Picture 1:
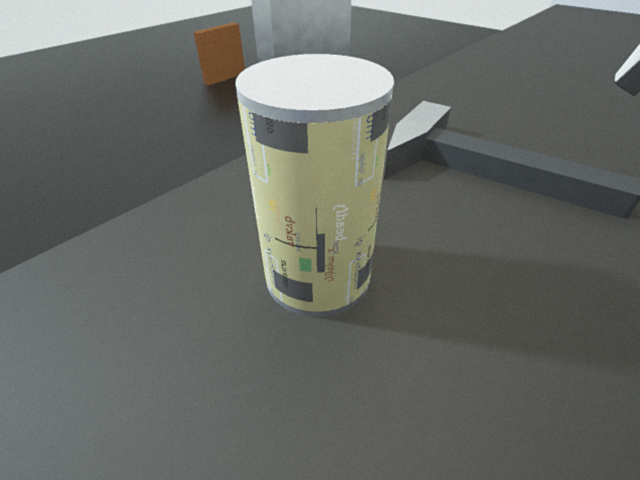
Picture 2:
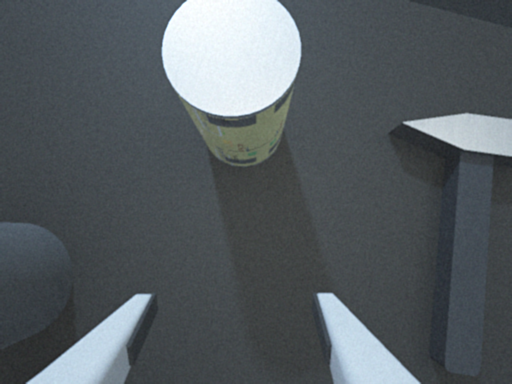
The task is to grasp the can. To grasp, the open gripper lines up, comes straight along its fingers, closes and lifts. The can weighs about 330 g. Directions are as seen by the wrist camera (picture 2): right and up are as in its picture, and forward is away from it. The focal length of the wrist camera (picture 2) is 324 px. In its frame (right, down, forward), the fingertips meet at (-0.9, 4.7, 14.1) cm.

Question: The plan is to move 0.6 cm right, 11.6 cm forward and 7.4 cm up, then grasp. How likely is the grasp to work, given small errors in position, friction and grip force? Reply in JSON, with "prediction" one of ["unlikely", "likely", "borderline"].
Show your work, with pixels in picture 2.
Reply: Open fingertips: (209, 158) and (294, 157)
Their height above the table: 1.6 cm
Way in: clear.
The fingers overlap it by 1.9 cm from their tips.
They meet a corner or a slope.
That's too steep for friction to hold.
Answer: {"prediction": "unlikely"}

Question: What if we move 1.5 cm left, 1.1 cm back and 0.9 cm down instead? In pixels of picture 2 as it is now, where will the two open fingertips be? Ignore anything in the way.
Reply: (112, 332) and (280, 332)

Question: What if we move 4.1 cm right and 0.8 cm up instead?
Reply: (252, 281) and (407, 281)

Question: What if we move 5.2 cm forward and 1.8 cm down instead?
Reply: (183, 301) and (297, 301)
